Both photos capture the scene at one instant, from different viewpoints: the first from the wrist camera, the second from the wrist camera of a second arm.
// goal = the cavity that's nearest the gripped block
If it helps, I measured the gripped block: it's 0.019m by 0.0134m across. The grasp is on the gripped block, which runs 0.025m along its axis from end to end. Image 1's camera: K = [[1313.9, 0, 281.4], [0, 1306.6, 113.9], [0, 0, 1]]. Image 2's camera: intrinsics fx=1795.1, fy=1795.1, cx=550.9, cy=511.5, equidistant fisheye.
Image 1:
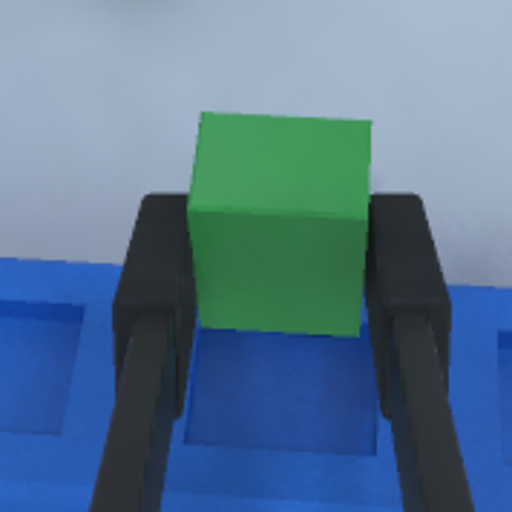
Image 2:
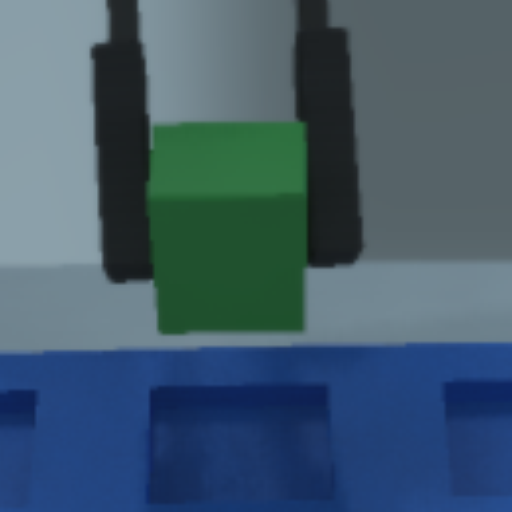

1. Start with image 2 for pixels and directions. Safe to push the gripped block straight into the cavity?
Yes. It's lined up and straight, so push it straight in.

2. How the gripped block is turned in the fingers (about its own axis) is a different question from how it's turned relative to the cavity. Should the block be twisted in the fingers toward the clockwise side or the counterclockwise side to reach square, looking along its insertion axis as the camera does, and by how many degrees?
the counterclockwise side, 4 degrees

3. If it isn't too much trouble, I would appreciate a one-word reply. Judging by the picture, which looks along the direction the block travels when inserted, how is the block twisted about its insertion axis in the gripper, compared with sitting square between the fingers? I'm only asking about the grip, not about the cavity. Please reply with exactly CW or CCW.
CW
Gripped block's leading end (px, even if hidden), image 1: (283, 286)
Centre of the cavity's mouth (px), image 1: (284, 381)
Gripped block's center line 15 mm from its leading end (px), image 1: (282, 216)
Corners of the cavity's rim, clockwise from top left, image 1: (199, 311), (380, 322), (376, 456), (182, 444)
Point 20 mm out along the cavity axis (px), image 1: (284, 308)
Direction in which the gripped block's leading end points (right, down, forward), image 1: [0.01, 0.63, 0.78]
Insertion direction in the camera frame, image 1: [0.00, 0.63, 0.78]
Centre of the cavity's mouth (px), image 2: (239, 442)
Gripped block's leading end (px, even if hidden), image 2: (232, 296)
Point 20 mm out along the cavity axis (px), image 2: (234, 353)
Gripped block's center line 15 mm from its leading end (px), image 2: (229, 217)
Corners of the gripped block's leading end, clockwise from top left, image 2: (165, 262), (300, 259), (301, 331), (162, 333)
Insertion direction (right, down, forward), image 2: [-0.11, 0.56, 0.82]
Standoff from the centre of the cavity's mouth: 29 mm
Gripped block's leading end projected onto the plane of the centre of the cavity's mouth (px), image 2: (239, 429)
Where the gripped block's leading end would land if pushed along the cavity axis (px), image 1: (283, 395)

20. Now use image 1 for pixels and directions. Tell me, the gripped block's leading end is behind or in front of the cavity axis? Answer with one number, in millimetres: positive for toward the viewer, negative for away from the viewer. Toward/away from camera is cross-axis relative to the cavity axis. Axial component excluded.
2
